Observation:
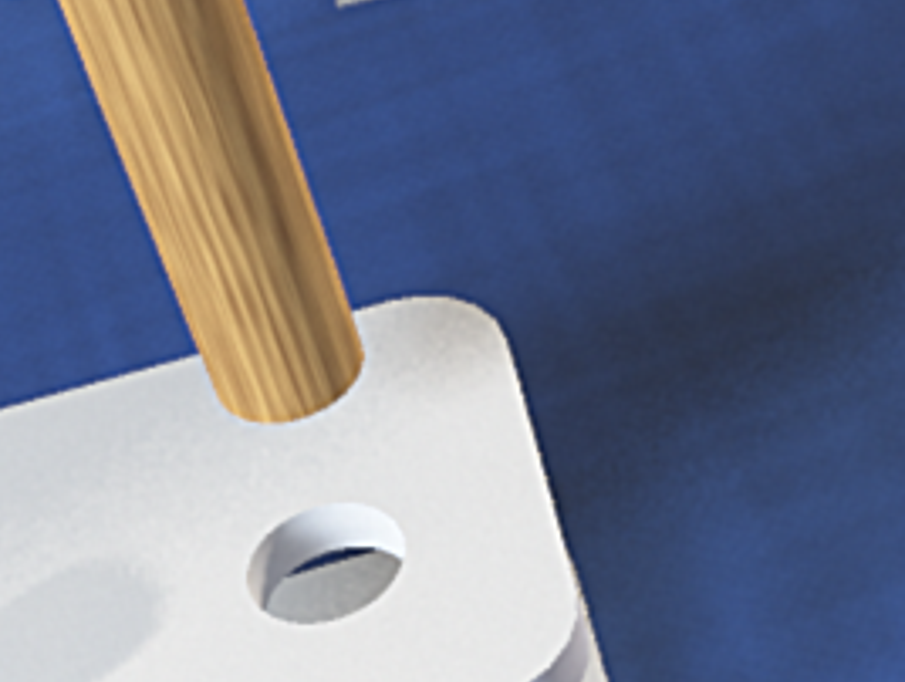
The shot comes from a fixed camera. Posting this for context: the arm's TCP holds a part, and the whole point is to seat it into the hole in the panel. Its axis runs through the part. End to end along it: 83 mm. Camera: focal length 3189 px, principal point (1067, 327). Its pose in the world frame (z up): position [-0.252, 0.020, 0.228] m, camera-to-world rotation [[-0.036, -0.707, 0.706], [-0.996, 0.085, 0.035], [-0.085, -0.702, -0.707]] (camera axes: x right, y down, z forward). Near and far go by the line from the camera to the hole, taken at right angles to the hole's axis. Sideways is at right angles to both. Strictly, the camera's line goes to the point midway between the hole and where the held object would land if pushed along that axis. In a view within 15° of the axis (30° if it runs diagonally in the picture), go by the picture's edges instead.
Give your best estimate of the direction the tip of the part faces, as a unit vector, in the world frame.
[0.00, 0.00, -1.00]
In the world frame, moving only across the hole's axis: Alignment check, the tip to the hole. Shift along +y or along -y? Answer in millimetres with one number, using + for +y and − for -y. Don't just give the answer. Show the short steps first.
Move right ≈ -2.8 mm, along [0.37, -0.93, 0.00]
Move to the far side ≈ -11.5 mm, along [0.93, 0.37, 0.00]
y: -2.8 × -0.93 + -11.5 × 0.37 = -1.7 mm
=> -1.7
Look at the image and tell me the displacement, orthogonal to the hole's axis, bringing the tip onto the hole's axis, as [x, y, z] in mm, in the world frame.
[-11.7, -1.7, 0.0]
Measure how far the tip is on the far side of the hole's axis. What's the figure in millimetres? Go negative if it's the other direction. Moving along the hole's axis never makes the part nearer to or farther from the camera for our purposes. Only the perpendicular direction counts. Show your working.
Tip at (289, 368), hole at (325, 562)
Gap along the axis ≈ 11.0 mm
Pushed straight in, it lands at (323, 459)
Its miss has a component of 98.0 px to the far side
Scale that way ≈ 8.54 px/mm
Offset = 98.0 / 8.54 = 11.5 mm
=> 11.5
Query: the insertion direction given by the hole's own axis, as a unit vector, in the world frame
[0.00, 0.00, -1.00]
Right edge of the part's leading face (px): (361, 342)
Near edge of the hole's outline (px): (345, 616)
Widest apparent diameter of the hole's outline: 163 px
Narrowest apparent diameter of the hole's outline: 113 px
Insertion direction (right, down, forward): [0.09, 0.70, 0.71]
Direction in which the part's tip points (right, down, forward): [0.09, 0.70, 0.71]
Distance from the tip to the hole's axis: 11.8 mm
